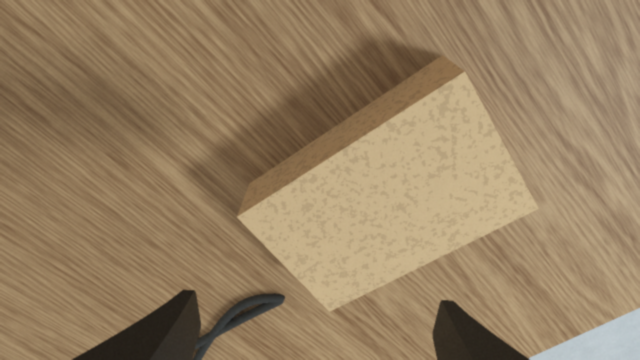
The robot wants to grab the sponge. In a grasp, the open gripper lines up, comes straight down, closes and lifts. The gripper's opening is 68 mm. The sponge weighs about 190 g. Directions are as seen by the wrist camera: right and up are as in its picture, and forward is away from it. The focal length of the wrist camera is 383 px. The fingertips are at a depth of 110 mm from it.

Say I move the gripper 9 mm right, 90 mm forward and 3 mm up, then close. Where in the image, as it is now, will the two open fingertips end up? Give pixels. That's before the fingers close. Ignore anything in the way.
(270, 243) and (401, 248)

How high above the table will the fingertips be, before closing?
12 mm

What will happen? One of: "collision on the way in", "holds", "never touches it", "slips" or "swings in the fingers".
collision on the way in

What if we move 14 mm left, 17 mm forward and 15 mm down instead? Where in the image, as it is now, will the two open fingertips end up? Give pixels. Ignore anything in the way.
(170, 337) and (377, 346)

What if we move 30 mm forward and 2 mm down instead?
(224, 286) and (411, 293)

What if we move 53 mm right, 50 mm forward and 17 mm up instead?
(362, 226) and (526, 232)

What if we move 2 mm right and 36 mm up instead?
(206, 181) and (443, 190)
